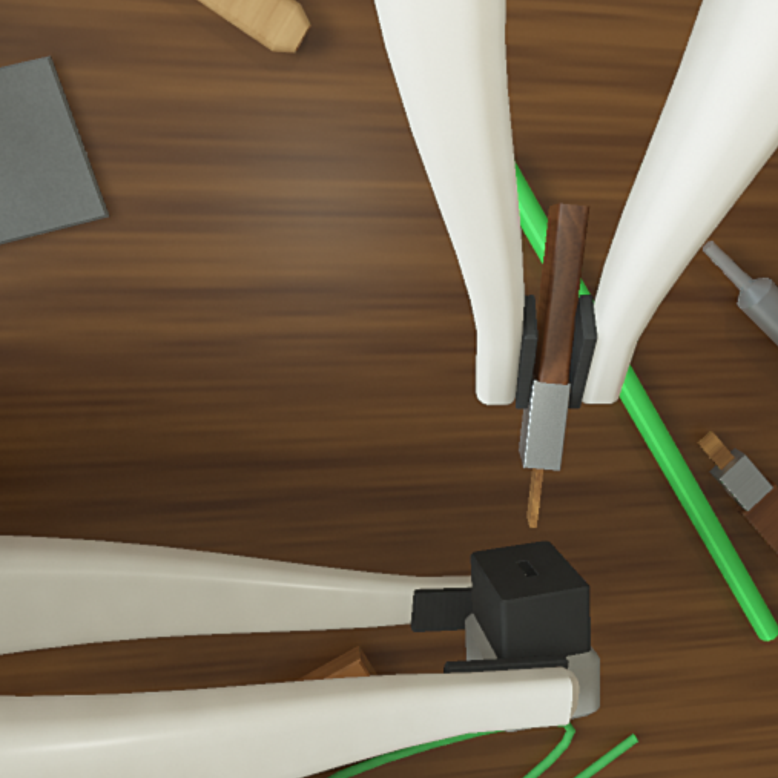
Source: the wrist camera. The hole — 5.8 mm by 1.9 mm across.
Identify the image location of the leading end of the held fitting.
(531, 522)
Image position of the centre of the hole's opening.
(527, 568)
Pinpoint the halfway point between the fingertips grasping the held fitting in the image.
(546, 389)
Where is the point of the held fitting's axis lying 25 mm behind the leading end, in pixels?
(548, 376)
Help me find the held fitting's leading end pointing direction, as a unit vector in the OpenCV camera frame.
[-0.10, 0.98, 0.16]
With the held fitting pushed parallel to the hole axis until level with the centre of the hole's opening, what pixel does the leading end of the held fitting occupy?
(532, 578)
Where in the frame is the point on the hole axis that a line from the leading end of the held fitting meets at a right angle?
(525, 513)
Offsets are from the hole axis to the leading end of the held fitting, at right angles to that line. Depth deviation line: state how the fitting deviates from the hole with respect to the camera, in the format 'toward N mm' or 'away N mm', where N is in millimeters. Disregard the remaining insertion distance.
toward 3.8 mm
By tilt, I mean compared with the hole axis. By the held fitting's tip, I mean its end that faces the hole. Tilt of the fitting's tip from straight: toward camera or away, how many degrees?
Toward, 3°
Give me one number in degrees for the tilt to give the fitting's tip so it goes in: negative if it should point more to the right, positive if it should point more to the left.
-8°
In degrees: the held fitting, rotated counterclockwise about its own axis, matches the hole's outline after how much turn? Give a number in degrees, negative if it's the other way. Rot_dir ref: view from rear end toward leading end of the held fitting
+15
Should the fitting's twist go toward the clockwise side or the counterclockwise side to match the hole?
counterclockwise
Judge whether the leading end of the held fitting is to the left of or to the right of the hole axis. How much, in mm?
right, 0.9 mm
